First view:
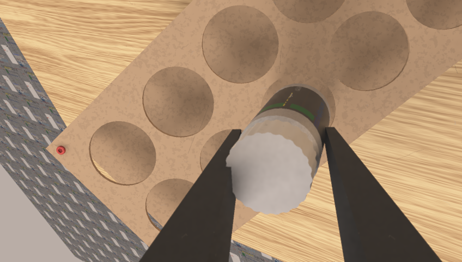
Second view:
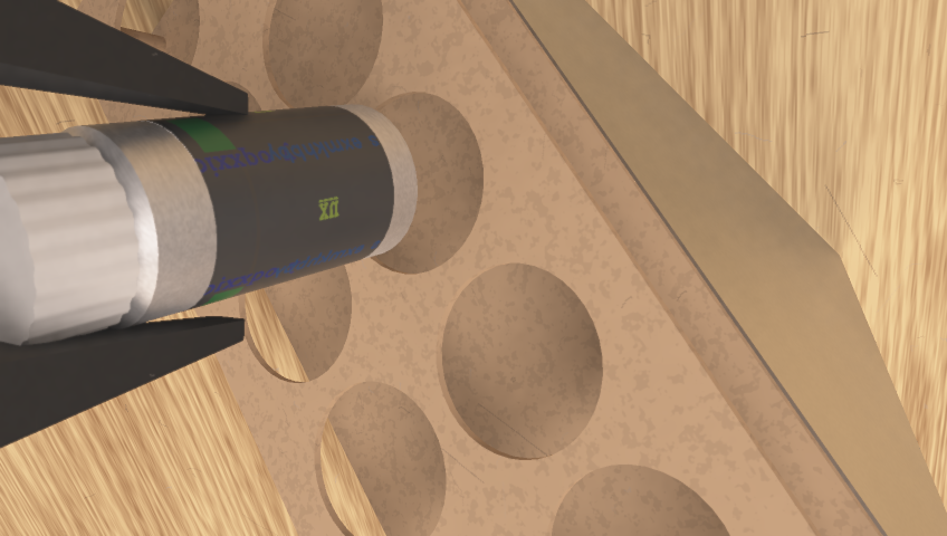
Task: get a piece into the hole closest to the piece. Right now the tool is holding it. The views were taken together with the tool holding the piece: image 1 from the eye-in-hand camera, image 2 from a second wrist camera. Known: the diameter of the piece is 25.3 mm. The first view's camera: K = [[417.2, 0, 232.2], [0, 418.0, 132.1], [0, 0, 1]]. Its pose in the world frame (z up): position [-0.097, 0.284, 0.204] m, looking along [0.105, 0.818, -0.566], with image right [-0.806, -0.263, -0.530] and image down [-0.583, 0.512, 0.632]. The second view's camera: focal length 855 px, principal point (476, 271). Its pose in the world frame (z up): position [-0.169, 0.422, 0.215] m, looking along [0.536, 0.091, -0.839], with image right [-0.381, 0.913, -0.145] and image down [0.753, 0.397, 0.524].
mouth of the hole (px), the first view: (297, 110)
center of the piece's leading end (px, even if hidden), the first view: (299, 113)
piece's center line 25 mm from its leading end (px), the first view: (289, 131)
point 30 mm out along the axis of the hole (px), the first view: (302, 132)
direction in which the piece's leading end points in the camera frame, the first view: [0.28, -0.31, 0.91]
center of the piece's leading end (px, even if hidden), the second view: (366, 179)
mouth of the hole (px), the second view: (409, 183)
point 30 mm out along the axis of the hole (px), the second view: (279, 170)
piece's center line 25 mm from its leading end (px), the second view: (250, 201)
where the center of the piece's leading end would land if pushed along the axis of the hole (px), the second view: (402, 183)
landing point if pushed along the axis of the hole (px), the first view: (297, 107)
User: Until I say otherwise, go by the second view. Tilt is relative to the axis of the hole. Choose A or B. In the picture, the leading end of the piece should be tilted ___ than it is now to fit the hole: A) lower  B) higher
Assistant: A
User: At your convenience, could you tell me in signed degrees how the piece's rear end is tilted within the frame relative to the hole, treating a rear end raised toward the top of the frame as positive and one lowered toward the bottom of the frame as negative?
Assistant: -11°
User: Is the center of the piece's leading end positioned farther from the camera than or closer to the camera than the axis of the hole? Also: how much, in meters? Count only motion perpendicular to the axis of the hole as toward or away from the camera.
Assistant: 0.0015 m farther
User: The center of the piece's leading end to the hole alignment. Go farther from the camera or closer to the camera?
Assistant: closer
